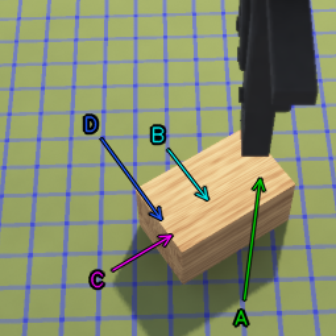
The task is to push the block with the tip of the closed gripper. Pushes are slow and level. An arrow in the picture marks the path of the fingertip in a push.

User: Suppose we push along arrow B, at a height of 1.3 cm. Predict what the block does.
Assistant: It slides along with almost no turn.
